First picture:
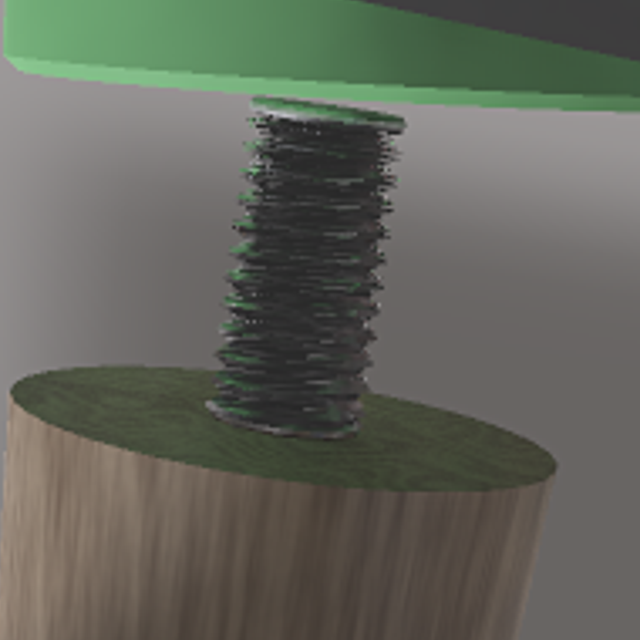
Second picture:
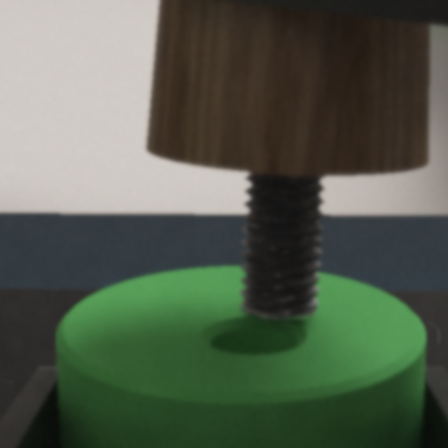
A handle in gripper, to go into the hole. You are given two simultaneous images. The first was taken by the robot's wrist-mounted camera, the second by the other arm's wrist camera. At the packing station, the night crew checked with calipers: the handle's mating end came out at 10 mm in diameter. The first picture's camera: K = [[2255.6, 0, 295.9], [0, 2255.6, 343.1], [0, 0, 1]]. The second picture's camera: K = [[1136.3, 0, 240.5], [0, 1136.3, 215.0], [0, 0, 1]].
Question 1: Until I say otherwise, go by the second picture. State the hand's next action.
Swing the handle's back end 2.3° left and 4.1° closer to the camera, pivoting on its tip. Move the handle 0.0029 m left and 0.0053 m closer to the camera. Then push it straight in.
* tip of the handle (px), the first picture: (328, 107)
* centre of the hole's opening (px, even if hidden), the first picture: (430, 92)
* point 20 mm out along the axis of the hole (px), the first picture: (409, 418)
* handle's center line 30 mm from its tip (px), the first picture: (261, 585)
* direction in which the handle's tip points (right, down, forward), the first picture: [0.14, -0.98, -0.15]
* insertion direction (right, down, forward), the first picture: [0.06, -0.99, -0.15]
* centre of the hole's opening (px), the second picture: (254, 334)
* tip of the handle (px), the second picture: (278, 310)
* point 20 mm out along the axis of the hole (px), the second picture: (254, 171)
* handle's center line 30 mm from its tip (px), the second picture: (290, 66)
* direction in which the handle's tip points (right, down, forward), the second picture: [-0.04, 0.98, 0.19]
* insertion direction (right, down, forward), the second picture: [0.00, 0.97, 0.26]
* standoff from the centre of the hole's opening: 0.0012 m
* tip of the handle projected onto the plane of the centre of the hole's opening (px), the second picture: (278, 319)
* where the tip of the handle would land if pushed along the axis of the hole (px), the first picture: (330, 87)
